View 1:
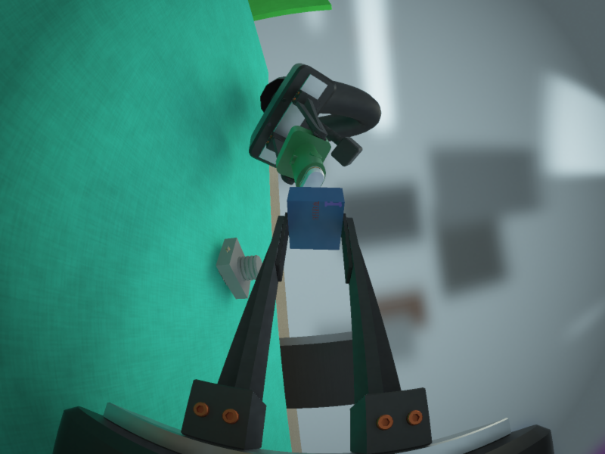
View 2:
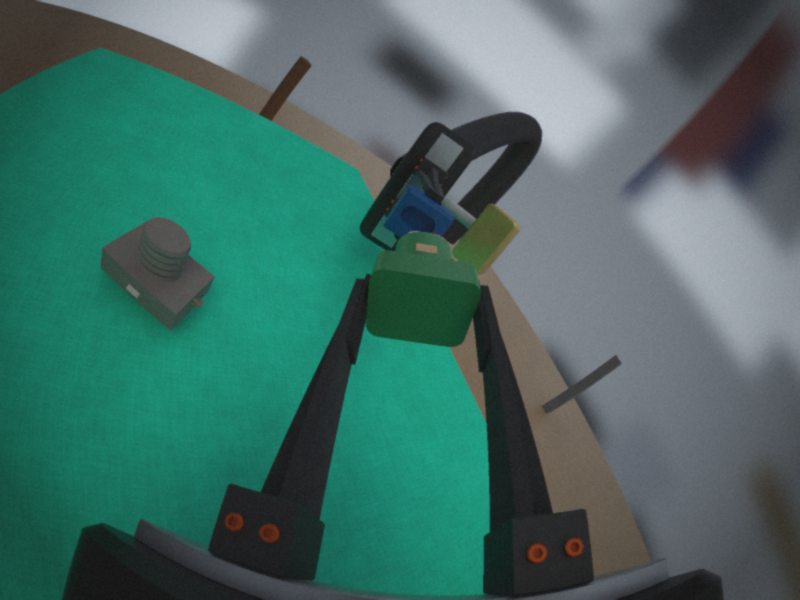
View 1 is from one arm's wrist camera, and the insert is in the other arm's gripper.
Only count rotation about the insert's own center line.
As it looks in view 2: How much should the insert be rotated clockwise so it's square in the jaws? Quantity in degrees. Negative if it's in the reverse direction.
-7
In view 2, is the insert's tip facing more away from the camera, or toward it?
away
